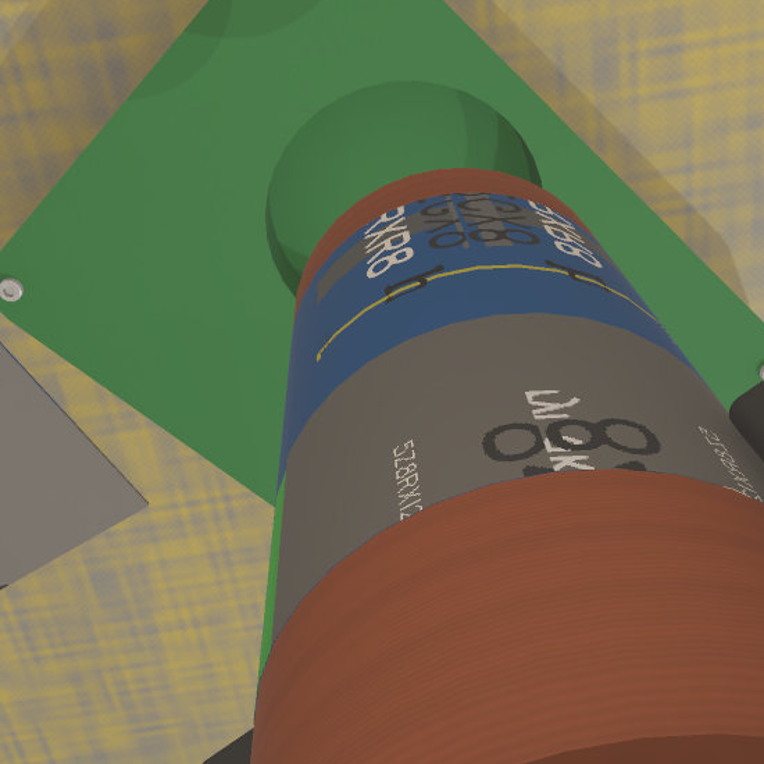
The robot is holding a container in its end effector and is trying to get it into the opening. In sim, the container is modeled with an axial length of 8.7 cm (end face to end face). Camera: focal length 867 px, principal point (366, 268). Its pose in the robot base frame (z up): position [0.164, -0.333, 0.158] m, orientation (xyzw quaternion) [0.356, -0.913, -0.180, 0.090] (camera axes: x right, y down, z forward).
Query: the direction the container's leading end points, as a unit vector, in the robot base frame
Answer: [0.00, 0.00, -1.00]
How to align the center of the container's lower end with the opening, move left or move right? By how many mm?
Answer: Left, 3.2 mm
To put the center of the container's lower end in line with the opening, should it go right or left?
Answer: Left
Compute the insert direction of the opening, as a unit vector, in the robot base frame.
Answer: [0.00, 0.00, -1.00]
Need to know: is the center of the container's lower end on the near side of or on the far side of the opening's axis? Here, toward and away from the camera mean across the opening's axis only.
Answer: Near side
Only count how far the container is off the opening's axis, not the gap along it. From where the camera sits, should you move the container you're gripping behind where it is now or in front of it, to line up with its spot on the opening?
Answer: Behind
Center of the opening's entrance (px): (405, 220)
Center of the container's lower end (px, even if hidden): (451, 313)
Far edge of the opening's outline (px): (436, 340)
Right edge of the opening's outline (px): (542, 185)
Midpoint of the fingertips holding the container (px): (542, 625)
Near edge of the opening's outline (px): (370, 86)
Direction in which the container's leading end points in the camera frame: [-0.03, -0.40, 0.92]
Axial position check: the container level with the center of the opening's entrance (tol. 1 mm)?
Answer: No
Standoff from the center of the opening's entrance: 42.2 mm
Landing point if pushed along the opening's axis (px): (421, 206)
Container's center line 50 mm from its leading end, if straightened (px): (535, 605)
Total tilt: 0 degrees
